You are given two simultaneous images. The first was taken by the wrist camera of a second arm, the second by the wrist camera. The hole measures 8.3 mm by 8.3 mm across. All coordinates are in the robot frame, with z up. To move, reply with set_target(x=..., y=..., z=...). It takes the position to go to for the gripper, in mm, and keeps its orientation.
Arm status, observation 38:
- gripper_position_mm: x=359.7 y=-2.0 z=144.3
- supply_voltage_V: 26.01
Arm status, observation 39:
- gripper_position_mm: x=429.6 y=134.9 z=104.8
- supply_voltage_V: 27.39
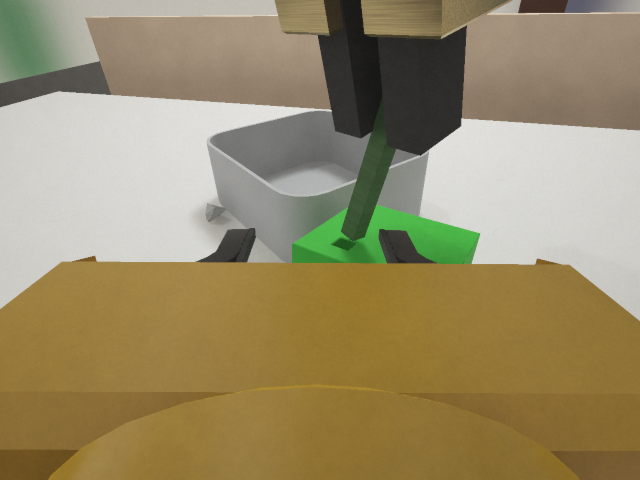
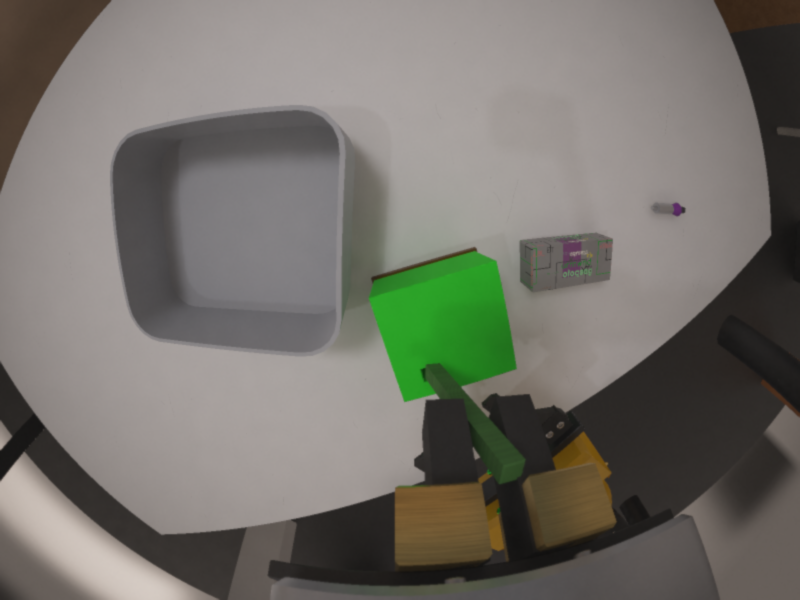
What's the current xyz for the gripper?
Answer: x=429.6 y=134.9 z=104.8
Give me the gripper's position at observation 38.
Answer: x=359.7 y=-2.0 z=144.3
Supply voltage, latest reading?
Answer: 27.39 V
